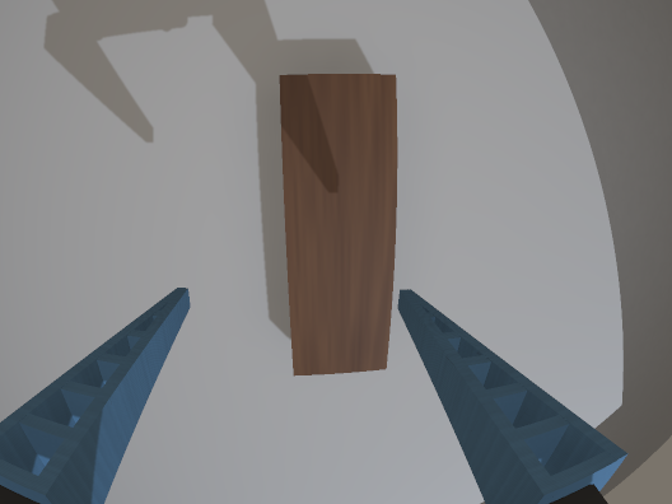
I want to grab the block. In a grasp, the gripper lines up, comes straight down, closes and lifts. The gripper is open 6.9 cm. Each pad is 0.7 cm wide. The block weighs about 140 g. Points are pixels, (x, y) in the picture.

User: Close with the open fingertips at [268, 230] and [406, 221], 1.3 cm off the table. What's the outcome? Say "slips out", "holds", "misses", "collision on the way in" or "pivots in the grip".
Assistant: holds
